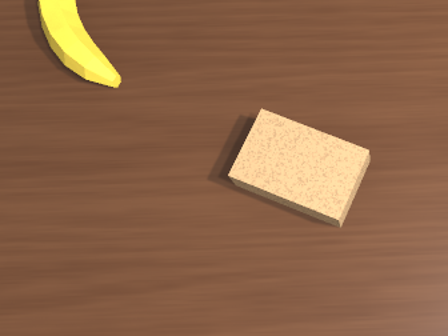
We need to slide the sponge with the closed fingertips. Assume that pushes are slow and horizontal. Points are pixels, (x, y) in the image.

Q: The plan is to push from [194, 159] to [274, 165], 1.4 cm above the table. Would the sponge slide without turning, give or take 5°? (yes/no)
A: yes
